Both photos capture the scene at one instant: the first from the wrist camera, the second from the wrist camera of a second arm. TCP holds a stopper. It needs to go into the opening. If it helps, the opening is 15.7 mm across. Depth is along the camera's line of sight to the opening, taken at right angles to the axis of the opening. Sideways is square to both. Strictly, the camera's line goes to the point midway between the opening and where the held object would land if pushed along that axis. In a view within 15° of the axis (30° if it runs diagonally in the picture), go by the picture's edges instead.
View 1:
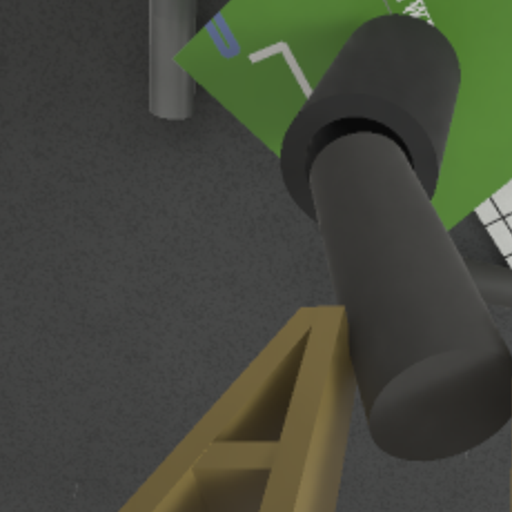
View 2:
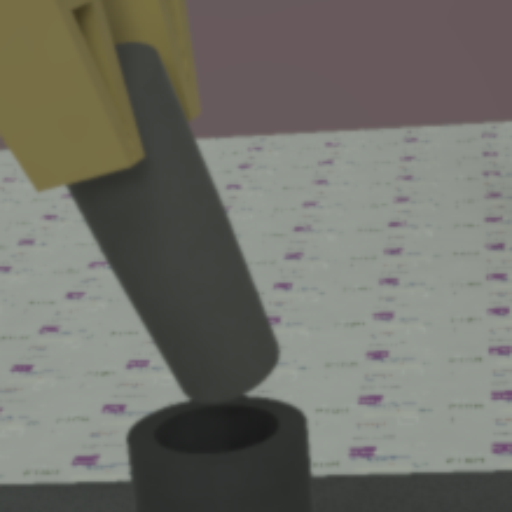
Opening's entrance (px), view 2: [216, 428]
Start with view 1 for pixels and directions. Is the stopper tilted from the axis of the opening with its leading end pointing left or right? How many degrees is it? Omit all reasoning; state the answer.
24° left
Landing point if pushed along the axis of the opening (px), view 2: [236, 434]
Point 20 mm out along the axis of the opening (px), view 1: [331, 232]
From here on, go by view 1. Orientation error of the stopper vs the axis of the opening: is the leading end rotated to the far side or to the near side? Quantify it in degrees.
1° to the near side
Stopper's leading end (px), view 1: [359, 174]
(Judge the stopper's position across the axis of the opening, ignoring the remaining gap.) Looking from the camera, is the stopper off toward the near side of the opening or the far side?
Near side
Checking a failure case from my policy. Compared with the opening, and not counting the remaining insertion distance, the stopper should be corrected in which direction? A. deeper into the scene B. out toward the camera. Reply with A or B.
A
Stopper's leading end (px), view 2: [229, 366]
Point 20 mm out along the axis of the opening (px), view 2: [202, 275]
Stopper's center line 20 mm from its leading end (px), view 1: [395, 268]
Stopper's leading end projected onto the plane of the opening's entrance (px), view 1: [370, 149]
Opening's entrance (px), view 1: [359, 168]
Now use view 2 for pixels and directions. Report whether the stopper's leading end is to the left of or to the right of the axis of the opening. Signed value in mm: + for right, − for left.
2.3
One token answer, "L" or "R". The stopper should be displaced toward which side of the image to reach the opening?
L
